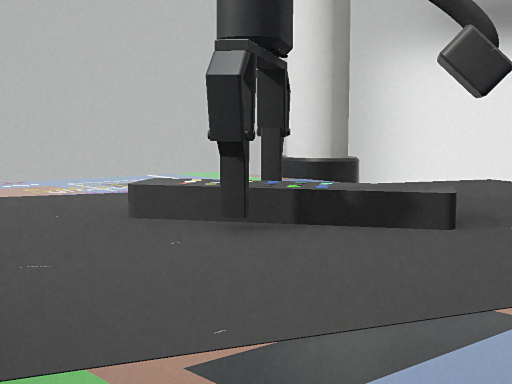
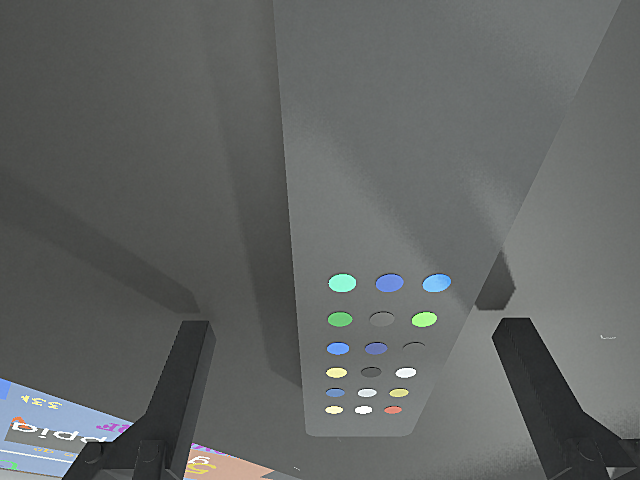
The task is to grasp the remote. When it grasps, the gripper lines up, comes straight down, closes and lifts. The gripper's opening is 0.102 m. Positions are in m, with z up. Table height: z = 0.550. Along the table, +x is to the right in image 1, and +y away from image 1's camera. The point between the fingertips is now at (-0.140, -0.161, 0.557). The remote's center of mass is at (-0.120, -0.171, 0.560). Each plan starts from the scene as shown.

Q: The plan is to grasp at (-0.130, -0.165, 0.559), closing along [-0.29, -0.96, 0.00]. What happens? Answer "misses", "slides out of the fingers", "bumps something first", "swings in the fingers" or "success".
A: success

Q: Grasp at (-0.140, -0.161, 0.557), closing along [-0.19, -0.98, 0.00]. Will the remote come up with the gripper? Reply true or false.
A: true

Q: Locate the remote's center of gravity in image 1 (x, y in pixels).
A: (289, 201)

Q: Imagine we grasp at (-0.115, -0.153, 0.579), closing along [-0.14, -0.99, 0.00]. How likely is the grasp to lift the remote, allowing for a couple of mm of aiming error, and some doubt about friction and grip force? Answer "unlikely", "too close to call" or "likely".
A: unlikely

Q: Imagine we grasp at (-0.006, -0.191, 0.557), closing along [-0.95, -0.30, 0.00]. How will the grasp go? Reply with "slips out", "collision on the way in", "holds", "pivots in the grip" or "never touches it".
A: collision on the way in

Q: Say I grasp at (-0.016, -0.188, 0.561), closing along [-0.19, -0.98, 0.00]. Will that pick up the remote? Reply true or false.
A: false

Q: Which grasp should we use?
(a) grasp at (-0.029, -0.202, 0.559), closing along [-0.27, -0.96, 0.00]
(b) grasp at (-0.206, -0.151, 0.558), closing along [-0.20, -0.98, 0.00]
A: (b)

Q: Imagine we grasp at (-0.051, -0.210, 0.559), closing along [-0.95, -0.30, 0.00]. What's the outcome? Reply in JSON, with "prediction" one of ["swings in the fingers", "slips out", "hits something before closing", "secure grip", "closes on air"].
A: {"prediction": "slips out"}

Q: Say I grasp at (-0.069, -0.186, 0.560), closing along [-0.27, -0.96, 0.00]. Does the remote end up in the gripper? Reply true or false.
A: true

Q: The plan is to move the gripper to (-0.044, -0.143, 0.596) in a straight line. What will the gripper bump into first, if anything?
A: Nothing
